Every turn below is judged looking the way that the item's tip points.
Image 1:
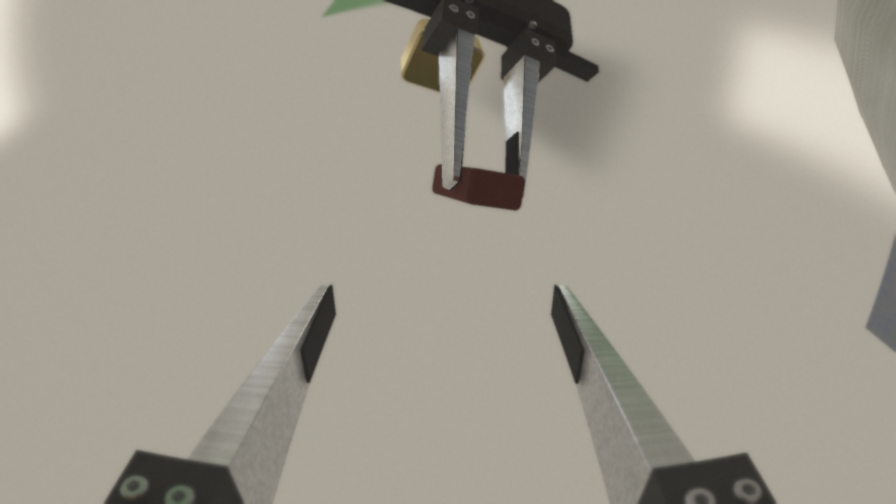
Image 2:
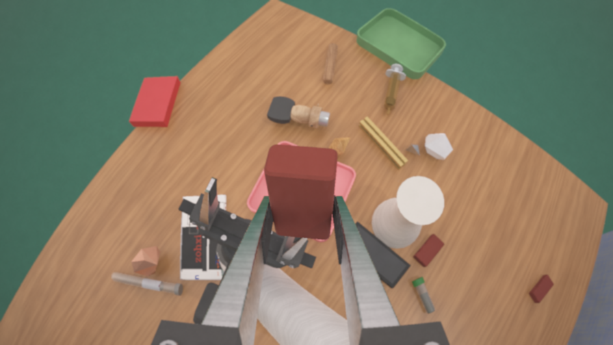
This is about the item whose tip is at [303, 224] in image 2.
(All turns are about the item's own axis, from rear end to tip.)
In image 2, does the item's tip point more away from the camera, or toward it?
Away
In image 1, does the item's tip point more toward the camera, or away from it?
Toward
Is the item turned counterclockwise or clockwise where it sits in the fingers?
Clockwise
